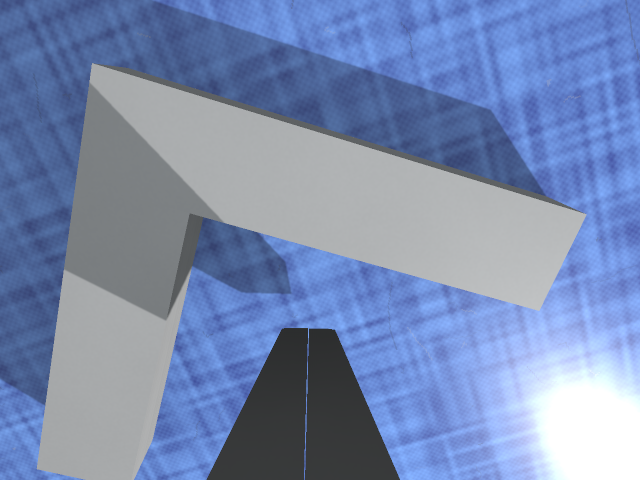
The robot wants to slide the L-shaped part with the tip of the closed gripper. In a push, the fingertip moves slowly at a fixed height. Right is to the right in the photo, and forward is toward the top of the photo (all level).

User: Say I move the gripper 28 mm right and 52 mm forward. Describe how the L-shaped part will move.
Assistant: It slides, and turns counterclockwise by about 25° (seen from above).

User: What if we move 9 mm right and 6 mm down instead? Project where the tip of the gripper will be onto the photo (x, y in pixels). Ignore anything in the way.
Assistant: [344, 324]

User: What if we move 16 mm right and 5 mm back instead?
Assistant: [373, 353]

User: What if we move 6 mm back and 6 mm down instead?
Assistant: [308, 345]
